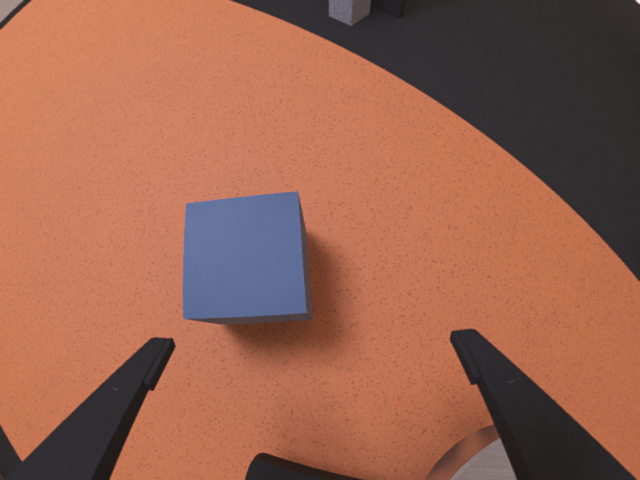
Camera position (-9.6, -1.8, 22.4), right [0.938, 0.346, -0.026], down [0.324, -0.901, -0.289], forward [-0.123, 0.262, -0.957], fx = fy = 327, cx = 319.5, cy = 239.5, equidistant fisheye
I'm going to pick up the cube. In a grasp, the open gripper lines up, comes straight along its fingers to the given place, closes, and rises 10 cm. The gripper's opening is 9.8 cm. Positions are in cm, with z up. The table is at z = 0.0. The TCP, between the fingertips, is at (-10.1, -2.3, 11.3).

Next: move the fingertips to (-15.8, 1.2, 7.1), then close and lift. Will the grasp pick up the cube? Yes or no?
No

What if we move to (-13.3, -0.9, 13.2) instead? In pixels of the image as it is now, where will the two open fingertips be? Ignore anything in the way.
(95, 264) and (386, 256)

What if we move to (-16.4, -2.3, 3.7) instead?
(149, 300) and (300, 300)

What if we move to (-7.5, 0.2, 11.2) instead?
(265, 306) and (523, 289)

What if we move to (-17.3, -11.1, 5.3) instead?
(85, 413) and (225, 439)

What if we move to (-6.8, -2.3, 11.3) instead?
(258, 381) and (524, 356)

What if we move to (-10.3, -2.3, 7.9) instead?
(204, 340) and (419, 334)

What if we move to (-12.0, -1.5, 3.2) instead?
(211, 317) and (375, 313)

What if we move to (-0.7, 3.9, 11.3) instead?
(474, 271) and (632, 255)
